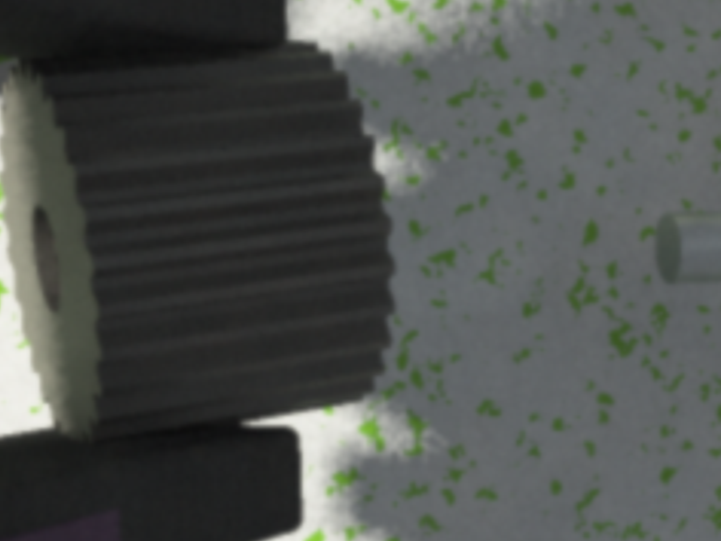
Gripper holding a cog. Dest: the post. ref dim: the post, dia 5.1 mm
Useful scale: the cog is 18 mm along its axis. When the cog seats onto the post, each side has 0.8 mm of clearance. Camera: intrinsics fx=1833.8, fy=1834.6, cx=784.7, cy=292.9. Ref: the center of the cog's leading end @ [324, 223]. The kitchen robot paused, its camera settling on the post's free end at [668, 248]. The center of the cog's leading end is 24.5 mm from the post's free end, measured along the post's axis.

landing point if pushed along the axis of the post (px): [666, 216]
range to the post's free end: 13.3 cm
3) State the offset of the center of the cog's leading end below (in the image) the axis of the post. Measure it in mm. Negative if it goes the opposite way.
-2.3
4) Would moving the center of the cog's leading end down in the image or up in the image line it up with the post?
down
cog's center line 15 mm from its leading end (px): [91, 253]
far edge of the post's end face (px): [654, 248]
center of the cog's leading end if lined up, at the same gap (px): [326, 257]
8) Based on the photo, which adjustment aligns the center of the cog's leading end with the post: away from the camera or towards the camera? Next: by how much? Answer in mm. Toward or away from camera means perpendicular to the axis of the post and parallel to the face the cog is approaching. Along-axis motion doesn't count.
towards, 0.1 mm
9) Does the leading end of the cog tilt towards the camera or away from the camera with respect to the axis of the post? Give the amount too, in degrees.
away, 7°
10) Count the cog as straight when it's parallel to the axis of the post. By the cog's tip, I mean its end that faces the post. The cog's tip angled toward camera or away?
away
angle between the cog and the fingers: 42°
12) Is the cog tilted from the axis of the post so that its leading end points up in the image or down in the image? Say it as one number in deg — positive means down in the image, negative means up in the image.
-6
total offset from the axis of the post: 2.3 mm
